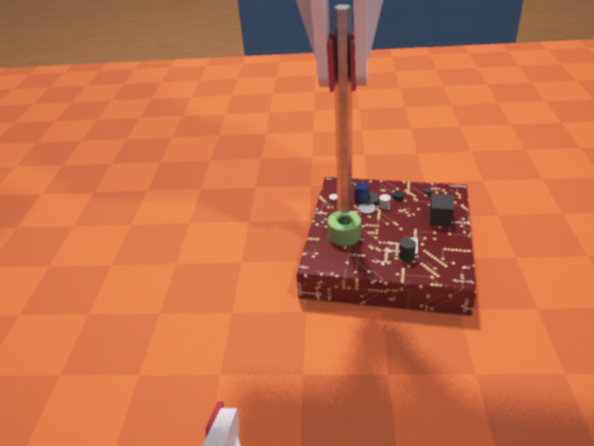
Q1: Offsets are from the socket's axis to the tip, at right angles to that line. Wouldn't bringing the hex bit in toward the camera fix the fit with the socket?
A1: Yes
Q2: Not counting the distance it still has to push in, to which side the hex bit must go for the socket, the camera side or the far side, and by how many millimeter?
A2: To the camera side, 2.1 mm.
